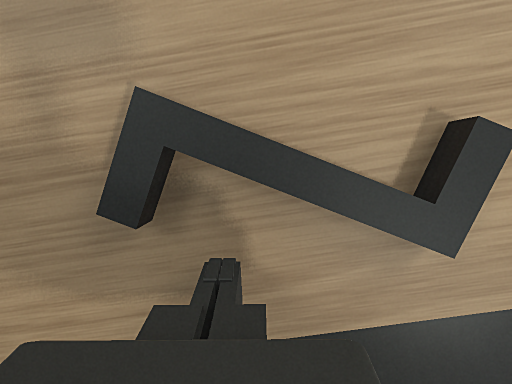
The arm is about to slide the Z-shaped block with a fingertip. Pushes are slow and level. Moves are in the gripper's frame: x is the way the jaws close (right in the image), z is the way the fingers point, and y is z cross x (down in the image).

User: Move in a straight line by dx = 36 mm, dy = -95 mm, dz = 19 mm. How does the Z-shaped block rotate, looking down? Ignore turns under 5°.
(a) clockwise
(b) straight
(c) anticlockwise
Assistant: a

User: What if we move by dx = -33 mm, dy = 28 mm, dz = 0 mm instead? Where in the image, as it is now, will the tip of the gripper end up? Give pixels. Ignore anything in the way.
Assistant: (163, 327)

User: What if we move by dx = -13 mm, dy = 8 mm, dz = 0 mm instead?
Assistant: (198, 294)
